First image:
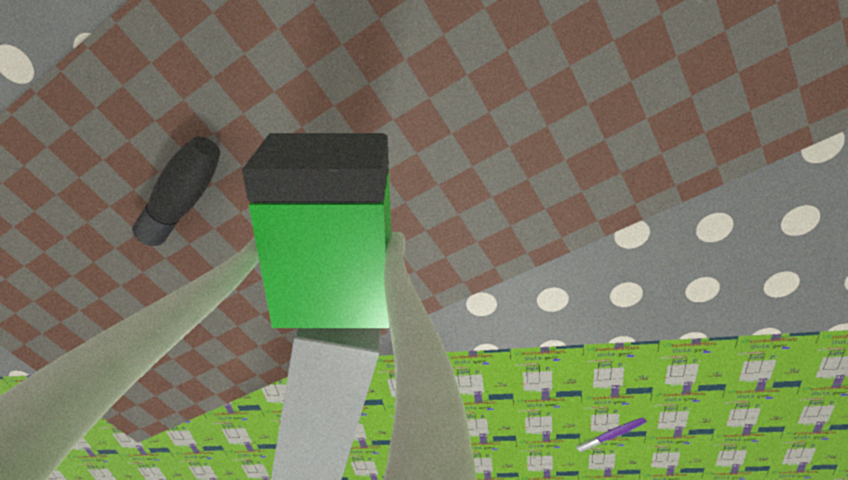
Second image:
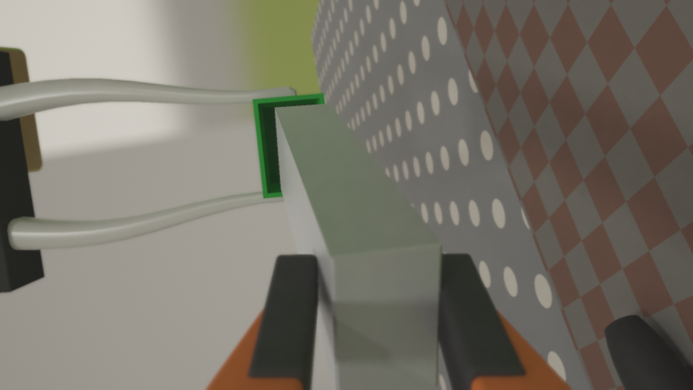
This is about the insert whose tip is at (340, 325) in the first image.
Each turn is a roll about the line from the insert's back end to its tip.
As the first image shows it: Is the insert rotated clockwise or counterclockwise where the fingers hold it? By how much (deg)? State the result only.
clockwise, 2°
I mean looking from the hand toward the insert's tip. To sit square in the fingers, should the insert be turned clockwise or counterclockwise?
clockwise
